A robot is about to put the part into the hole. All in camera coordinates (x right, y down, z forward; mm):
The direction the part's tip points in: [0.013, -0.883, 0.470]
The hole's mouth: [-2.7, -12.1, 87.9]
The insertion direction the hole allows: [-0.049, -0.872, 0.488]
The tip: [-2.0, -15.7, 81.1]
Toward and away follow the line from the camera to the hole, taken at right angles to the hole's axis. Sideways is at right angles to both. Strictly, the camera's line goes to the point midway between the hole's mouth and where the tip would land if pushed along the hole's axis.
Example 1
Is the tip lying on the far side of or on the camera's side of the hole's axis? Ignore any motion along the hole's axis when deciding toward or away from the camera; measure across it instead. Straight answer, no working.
Camera's side

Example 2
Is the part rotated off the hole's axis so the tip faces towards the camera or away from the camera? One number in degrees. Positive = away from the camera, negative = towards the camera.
-1

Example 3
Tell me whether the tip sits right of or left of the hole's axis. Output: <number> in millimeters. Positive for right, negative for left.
0.8

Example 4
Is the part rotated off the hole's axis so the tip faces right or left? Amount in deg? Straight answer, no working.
Right, 4°
